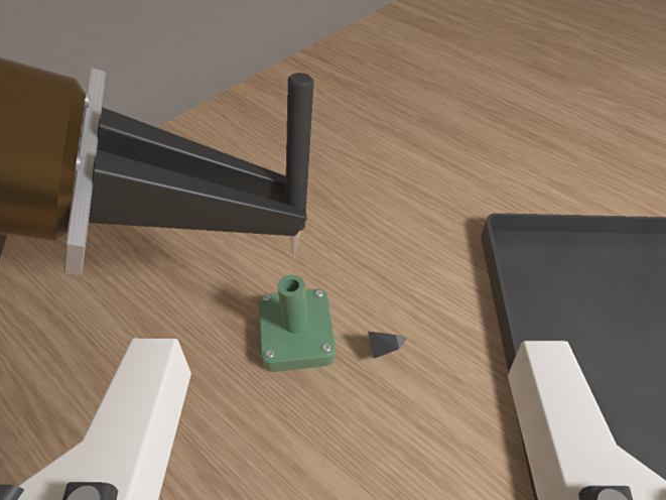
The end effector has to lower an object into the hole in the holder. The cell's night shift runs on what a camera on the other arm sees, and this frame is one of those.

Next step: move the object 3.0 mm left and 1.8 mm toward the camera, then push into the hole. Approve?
Not yet. Swing the object's rear end 6 deg left and 4 deg toward the camera, pivoting on its tip. Then make that move, and guide it straight in.
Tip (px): (293, 256)
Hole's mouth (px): (291, 285)
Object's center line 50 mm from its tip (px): (296, 180)
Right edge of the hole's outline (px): (299, 284)
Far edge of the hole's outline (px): (290, 279)
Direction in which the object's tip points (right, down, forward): [-0.12, 0.65, 0.75]
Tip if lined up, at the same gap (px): (288, 259)
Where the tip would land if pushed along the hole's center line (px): (296, 282)
